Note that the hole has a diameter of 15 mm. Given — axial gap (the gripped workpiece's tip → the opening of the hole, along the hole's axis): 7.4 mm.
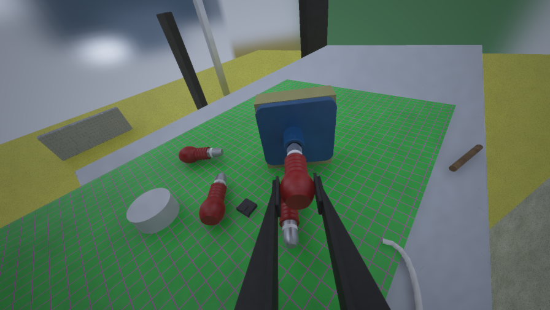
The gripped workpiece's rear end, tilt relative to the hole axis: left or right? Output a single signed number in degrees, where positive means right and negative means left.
-1
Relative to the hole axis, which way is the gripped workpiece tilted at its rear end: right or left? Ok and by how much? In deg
left, 1°
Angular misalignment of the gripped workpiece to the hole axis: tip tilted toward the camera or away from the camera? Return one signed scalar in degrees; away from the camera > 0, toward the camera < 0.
0
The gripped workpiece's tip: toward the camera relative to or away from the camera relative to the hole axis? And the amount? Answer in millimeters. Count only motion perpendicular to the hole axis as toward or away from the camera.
toward, 7.6 mm
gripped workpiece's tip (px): (294, 146)
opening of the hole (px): (294, 148)
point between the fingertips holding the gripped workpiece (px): (296, 180)
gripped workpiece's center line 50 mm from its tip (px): (296, 186)
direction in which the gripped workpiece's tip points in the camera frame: [0.02, -0.63, 0.78]
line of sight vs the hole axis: 38°
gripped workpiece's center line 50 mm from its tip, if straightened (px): (298, 186)
